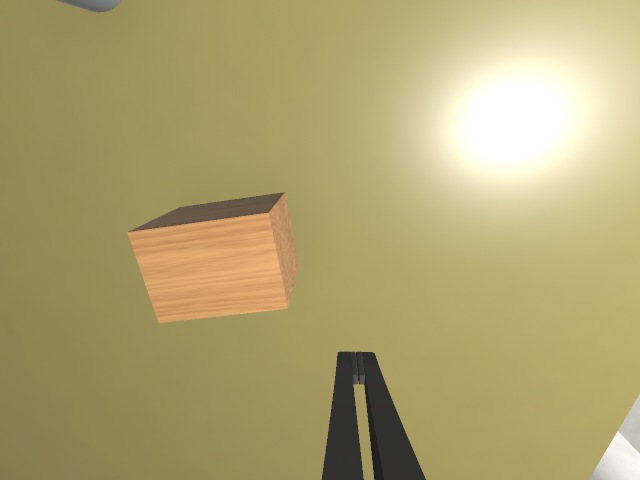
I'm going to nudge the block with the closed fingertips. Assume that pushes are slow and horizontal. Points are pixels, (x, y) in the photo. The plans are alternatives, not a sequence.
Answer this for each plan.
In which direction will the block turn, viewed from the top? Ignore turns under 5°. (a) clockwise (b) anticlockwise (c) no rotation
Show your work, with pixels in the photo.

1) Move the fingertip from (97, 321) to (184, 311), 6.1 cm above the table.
Center of mass: (227, 251)
Looking along the push, its line passes 2.7 cm right of the center of mass.
Pushing on the right turns it counterclockwise.
Answer: b

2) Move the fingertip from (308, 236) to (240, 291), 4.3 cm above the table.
Center of mass: (227, 251)
Looking along the push, its line passes 2.5 cm left of the center of mass.
Pushing on the left turns it clockwise.
Answer: a

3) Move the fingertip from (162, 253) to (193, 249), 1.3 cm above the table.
Center of mass: (227, 251)
Looking along the push, its line passes 0.1 cm right of the center of mass.
That leaves almost no lever to turn it.
Answer: c
